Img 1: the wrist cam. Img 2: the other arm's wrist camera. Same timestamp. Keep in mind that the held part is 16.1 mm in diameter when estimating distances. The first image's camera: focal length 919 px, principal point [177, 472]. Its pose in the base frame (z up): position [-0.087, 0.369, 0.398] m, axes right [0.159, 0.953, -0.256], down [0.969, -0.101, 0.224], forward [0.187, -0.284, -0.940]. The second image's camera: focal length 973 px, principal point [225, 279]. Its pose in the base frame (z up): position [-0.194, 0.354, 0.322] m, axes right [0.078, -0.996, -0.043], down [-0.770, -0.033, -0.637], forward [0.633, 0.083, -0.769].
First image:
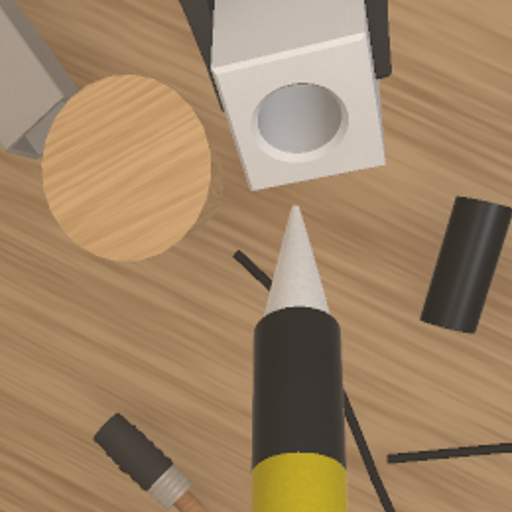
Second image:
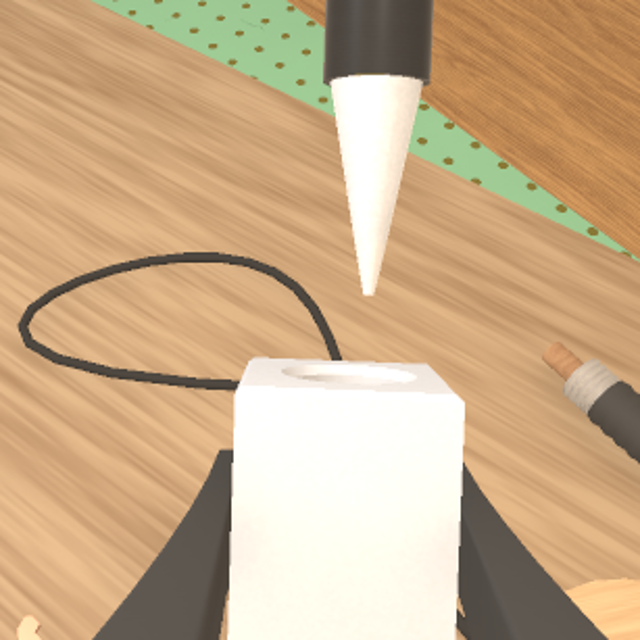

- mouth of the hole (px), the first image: [299, 124]
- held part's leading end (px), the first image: [295, 208]
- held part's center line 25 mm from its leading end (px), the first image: [296, 304]
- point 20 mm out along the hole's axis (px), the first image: [300, 198]
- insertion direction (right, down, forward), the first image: [0.05, -0.87, 0.49]
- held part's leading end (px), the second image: [368, 295]
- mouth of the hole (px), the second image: [348, 373]
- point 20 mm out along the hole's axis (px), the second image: [353, 232]
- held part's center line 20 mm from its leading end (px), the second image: [373, 163]
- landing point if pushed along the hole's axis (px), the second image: [366, 364]
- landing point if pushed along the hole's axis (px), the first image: [294, 171]

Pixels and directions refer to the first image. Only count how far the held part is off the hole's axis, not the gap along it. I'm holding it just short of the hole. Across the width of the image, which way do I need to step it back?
To the right.

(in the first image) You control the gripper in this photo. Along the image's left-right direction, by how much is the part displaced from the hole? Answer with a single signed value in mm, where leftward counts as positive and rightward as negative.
+1 mm

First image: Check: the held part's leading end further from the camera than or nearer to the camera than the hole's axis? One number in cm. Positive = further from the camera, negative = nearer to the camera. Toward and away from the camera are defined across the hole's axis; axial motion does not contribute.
+1.2

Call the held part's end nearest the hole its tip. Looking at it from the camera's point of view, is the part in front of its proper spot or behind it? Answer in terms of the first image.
behind
